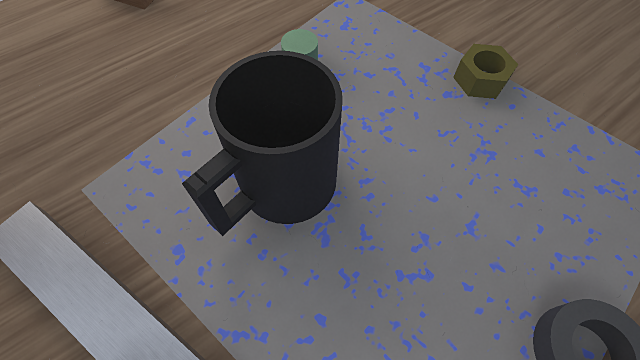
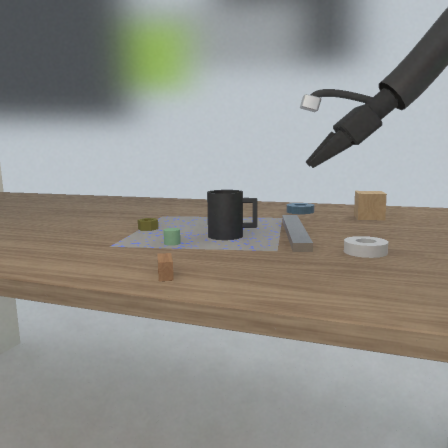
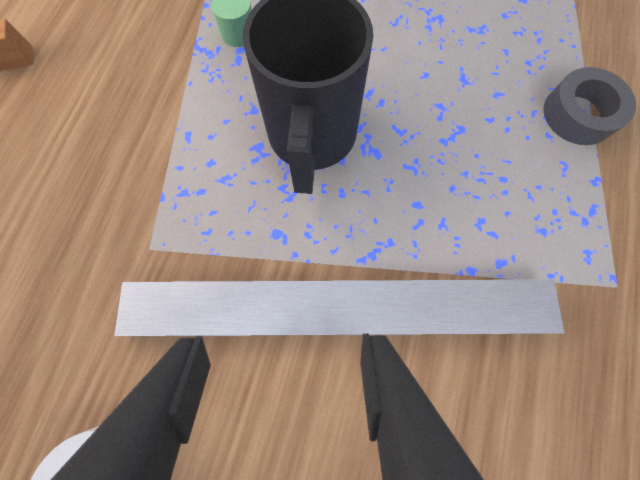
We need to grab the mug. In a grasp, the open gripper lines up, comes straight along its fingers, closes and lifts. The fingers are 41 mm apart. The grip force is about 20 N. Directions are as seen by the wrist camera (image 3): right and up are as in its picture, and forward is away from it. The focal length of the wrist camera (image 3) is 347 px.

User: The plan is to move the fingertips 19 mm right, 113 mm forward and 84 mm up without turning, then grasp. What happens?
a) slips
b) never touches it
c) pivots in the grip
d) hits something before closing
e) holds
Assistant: d

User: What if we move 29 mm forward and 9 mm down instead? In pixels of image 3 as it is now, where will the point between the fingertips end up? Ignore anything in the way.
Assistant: (292, 349)

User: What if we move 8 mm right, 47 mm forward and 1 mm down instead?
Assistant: (316, 314)

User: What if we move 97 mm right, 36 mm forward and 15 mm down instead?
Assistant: (556, 360)

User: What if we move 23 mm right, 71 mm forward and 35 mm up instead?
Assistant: (347, 228)

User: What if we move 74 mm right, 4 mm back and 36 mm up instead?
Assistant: (574, 213)

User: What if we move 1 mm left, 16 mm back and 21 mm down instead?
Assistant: (273, 468)

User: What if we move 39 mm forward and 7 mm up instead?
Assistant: (294, 298)

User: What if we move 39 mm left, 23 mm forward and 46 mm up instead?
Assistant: (173, 188)
